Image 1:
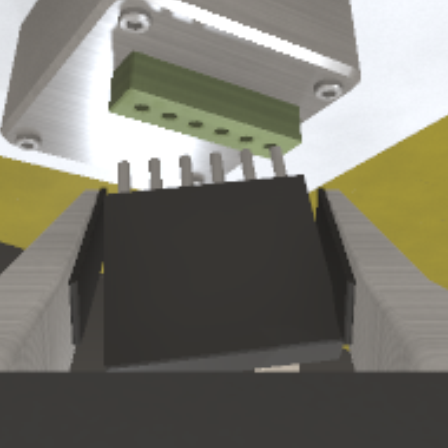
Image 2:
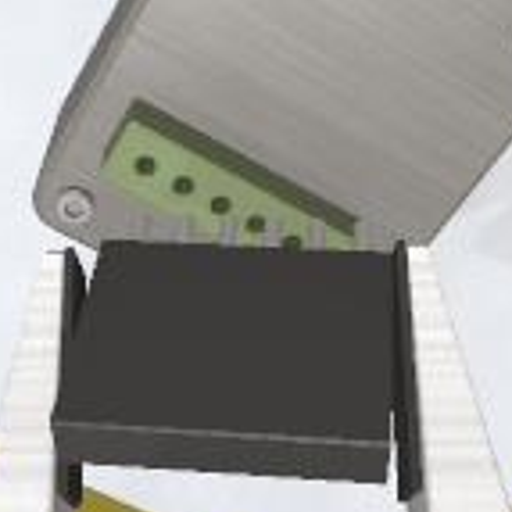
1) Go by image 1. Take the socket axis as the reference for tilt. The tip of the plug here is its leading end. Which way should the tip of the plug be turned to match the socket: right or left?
Right
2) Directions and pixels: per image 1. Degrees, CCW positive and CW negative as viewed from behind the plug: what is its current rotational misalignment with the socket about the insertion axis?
32°
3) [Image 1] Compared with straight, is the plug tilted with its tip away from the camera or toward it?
It's tilted with its tip away from the camera.
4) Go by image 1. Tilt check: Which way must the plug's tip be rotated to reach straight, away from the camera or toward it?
The tip must be rotated 11° toward the camera.
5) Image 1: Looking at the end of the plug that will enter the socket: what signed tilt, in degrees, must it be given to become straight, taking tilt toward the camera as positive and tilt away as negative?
11°
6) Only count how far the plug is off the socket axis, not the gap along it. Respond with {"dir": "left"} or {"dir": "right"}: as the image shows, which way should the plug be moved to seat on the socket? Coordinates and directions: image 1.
{"dir": "right"}
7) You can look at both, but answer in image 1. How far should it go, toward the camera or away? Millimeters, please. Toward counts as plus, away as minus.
+2 mm
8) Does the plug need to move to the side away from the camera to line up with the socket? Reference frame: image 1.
No
